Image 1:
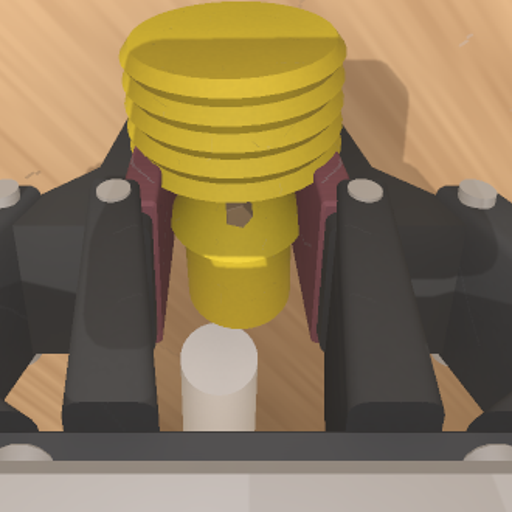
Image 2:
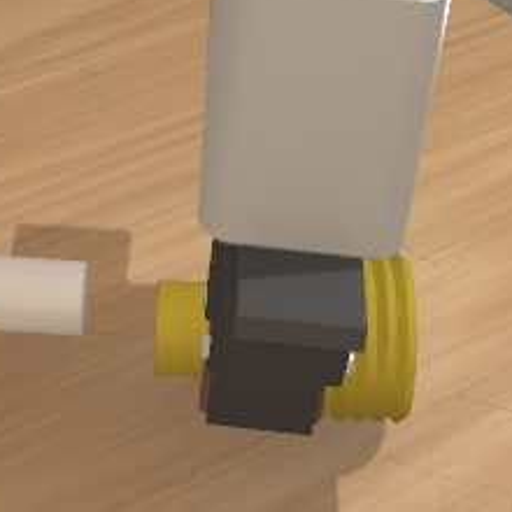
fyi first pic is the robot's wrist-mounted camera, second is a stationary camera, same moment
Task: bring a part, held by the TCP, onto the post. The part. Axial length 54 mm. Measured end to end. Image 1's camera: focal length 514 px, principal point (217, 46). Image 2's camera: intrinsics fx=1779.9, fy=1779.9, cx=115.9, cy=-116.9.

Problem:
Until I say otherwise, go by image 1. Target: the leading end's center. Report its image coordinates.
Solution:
(239, 285)

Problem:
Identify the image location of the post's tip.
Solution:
(219, 356)

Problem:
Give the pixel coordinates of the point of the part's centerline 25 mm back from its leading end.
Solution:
(236, 181)

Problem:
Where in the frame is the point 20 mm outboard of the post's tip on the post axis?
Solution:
(219, 283)

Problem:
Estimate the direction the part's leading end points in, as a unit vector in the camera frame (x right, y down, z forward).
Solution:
[0.04, 0.92, 0.38]

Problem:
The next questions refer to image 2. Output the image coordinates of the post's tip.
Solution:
(83, 298)

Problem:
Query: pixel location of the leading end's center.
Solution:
(156, 327)

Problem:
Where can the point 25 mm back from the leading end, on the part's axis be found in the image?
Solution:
(272, 332)

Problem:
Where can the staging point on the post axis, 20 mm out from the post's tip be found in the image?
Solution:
(175, 305)

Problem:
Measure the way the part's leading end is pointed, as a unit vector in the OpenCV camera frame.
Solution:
[-1.00, -0.04, 0.02]

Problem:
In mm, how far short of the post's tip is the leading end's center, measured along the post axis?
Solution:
16 mm

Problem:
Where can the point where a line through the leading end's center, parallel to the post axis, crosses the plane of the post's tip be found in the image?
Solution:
(81, 321)

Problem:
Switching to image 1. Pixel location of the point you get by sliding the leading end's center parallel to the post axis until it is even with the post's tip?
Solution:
(238, 342)

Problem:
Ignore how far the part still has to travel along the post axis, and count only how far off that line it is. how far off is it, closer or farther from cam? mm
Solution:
farther, 3 mm

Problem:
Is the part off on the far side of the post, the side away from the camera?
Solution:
Yes

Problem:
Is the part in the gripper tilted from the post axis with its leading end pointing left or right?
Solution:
right

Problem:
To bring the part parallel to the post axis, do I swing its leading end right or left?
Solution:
left
